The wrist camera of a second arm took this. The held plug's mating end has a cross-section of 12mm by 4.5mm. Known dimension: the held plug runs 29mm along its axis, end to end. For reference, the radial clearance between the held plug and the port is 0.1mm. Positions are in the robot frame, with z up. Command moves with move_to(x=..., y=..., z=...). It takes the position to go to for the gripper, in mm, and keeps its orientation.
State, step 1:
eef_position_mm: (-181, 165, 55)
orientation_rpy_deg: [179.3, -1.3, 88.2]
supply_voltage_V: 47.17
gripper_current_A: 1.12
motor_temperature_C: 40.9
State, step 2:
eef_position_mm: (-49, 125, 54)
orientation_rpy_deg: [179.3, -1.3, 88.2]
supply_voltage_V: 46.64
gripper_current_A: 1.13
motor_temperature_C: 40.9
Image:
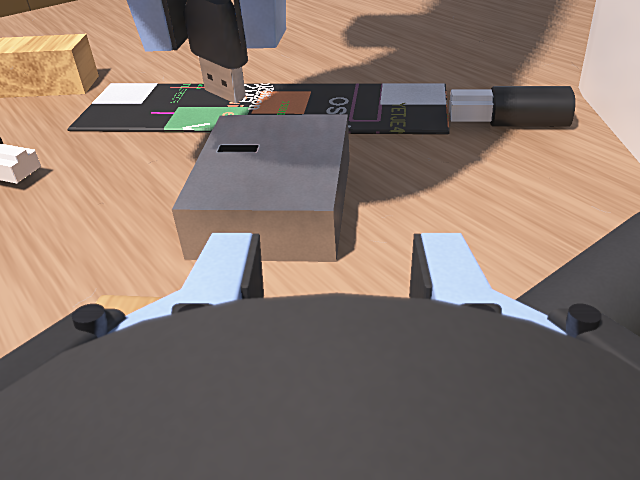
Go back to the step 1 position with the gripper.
move_to(x=-181, y=165, z=55)
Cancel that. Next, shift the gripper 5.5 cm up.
move_to(x=-49, y=125, z=109)
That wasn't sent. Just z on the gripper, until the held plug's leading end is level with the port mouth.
move_to(x=-49, y=125, z=35)
